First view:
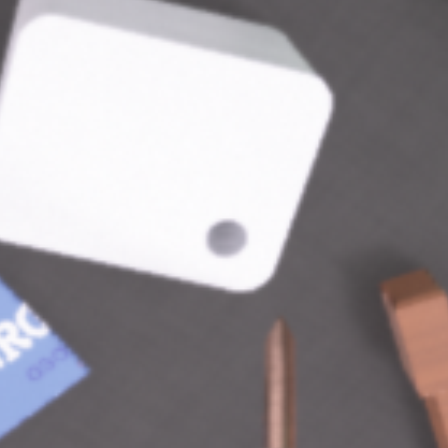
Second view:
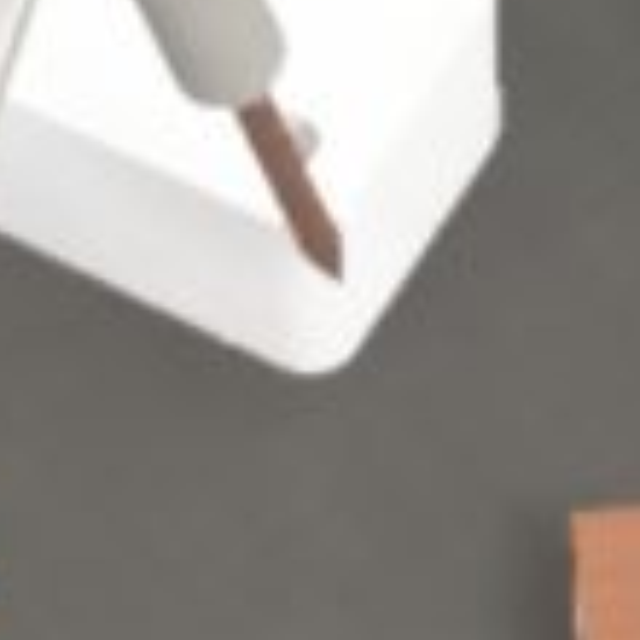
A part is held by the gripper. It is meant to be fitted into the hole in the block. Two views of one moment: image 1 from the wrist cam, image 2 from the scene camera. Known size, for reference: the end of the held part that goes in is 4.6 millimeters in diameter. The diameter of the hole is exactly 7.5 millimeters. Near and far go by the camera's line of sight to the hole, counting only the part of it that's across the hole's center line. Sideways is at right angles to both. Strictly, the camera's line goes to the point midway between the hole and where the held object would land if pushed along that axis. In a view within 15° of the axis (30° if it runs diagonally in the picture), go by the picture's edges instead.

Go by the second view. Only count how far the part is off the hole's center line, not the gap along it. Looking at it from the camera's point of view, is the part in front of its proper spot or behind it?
front

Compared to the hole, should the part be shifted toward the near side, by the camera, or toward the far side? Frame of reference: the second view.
Toward the far side, 17.5 mm.

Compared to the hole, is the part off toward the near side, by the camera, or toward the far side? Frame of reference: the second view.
Toward the near side, 17.5 mm.

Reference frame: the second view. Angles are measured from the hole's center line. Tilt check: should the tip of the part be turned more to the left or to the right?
left

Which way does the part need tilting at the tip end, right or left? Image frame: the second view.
Left

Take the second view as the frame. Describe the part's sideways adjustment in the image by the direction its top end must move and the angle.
Right, 14°

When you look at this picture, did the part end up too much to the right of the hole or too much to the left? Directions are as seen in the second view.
right

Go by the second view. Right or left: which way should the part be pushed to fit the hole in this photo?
It should be pushed to the left.
